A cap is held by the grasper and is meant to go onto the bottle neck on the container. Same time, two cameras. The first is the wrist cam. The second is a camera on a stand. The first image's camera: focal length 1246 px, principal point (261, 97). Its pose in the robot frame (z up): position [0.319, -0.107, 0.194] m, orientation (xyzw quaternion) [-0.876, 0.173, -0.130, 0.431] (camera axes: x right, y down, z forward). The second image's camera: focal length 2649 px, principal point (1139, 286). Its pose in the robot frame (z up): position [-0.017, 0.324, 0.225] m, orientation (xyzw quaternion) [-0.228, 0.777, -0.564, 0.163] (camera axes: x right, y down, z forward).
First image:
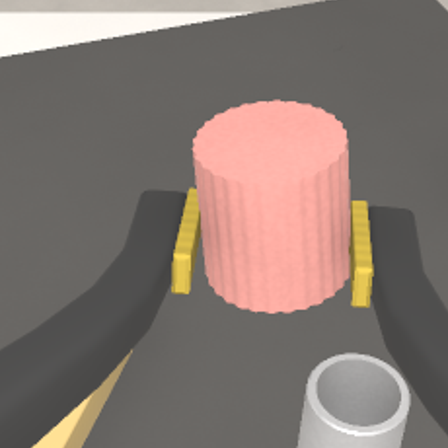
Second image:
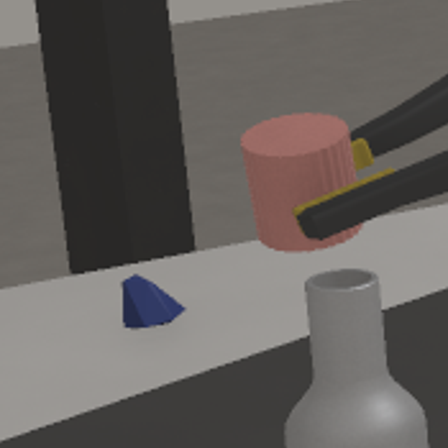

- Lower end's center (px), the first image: (278, 265)
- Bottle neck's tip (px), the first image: (358, 391)
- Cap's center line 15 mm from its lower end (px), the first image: (272, 173)
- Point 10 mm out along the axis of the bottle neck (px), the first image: (368, 341)
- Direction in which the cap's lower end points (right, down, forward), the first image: [0.06, 0.86, 0.51]
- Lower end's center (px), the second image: (310, 228)
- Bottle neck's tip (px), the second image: (341, 279)
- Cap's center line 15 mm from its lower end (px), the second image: (298, 158)
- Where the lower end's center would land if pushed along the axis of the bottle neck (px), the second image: (318, 302)
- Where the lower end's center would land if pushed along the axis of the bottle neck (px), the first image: (269, 341)
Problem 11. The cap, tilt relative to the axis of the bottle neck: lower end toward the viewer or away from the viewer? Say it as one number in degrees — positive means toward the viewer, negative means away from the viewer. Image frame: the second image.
-9
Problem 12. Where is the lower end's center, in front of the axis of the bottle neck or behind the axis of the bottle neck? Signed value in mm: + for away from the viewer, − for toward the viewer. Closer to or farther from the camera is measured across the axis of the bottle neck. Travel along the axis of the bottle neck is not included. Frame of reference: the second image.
-14.0
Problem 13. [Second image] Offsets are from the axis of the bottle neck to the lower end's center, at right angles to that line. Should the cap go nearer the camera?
No
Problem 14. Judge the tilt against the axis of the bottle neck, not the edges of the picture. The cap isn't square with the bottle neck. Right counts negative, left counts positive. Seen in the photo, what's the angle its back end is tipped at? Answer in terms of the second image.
4°
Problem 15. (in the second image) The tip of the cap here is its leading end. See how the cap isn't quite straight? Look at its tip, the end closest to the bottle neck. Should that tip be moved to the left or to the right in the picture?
Left
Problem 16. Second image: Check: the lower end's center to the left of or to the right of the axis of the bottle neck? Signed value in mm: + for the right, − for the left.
-4.8
